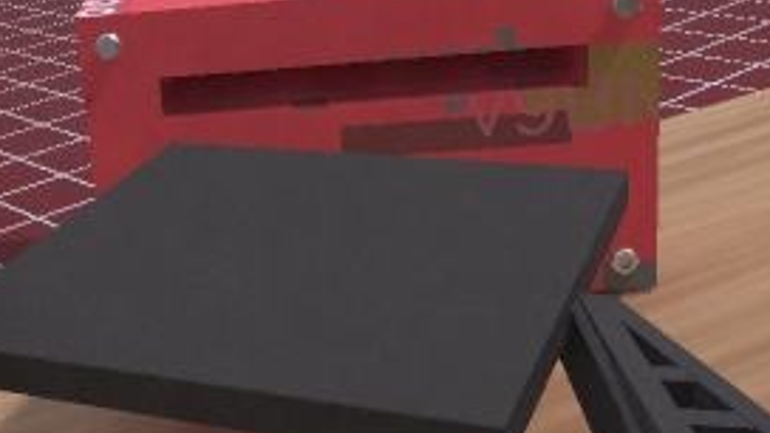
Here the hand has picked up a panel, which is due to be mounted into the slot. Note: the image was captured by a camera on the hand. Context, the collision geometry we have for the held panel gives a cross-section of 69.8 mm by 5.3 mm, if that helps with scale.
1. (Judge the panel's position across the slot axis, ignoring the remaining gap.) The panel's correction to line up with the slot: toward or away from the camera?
Toward
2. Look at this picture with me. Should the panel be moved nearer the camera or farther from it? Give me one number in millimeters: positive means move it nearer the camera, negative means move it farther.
+4.7 mm
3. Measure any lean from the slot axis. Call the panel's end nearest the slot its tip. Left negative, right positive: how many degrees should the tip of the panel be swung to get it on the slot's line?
-21°
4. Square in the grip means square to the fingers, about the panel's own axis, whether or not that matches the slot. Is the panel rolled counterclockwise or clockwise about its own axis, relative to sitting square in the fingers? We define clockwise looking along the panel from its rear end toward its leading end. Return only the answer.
counterclockwise
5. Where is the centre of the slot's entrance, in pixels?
(370, 82)
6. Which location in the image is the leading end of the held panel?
(383, 170)
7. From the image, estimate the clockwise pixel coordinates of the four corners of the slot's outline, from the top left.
(158, 78), (588, 43), (588, 87), (163, 119)
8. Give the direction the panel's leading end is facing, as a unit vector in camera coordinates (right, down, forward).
[0.47, -0.33, 0.82]
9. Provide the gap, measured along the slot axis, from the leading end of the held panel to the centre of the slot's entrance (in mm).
32.0 mm
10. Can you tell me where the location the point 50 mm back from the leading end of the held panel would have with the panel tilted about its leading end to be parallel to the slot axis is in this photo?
(414, 313)
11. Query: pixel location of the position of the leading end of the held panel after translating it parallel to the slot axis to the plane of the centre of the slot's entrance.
(370, 109)
